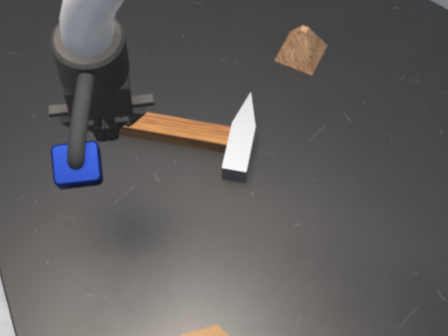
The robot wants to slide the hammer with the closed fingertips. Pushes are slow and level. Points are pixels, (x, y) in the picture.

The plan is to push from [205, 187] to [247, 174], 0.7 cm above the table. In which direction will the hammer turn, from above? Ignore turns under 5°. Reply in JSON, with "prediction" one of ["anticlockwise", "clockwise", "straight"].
{"prediction": "anticlockwise"}
